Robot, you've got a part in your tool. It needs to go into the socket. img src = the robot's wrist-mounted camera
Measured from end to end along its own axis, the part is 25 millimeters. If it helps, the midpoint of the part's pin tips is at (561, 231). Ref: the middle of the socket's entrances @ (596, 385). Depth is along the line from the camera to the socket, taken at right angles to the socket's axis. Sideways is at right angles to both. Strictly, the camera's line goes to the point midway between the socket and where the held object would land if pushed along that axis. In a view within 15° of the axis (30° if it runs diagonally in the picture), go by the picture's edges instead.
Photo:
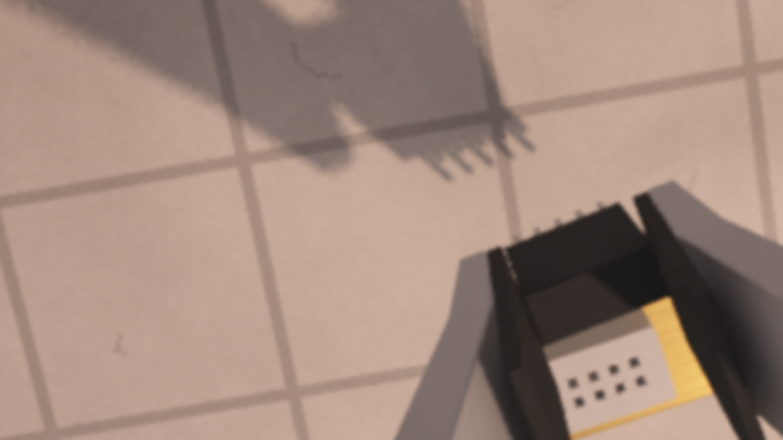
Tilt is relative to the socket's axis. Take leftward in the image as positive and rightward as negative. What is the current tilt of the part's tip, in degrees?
2°
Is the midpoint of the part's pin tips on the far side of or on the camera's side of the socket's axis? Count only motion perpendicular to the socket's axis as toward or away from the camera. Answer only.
camera's side
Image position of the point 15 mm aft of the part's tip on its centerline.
(581, 267)
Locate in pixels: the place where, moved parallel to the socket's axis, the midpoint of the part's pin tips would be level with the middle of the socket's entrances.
(559, 227)
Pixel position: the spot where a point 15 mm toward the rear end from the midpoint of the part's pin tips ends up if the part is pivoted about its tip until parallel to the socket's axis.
(577, 268)
